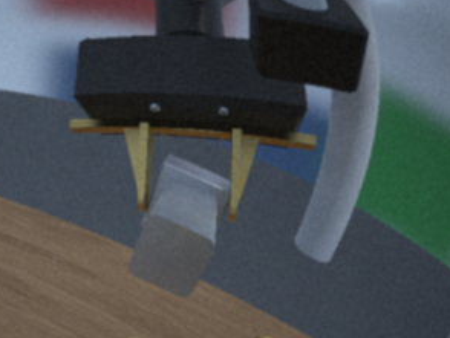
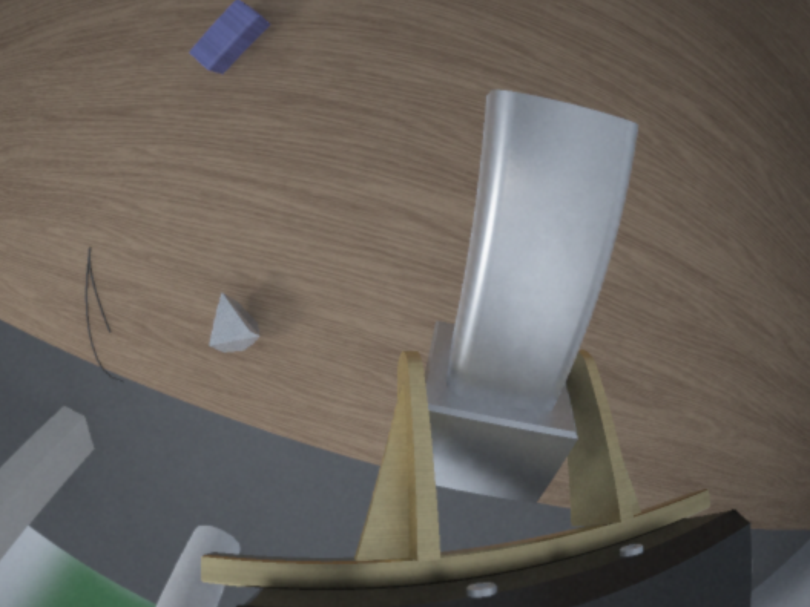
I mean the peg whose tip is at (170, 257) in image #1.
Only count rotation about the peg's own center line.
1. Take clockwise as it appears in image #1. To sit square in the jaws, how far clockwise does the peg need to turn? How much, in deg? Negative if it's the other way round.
-19.5
